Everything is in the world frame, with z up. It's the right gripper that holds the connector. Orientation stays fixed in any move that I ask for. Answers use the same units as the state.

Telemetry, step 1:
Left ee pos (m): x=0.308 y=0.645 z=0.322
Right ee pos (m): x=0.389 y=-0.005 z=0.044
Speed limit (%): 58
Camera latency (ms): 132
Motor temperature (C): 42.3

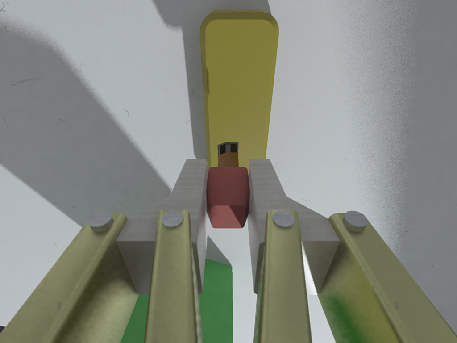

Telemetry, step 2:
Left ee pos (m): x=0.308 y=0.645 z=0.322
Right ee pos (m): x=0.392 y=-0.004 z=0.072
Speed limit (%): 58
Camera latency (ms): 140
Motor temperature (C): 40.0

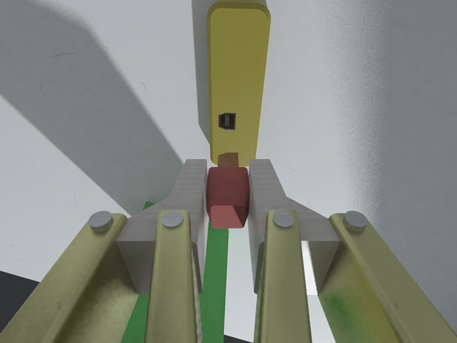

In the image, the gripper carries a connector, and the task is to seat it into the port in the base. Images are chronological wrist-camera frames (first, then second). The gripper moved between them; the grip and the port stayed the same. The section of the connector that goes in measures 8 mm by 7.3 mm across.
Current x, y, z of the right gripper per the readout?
x=0.392 y=-0.004 z=0.072
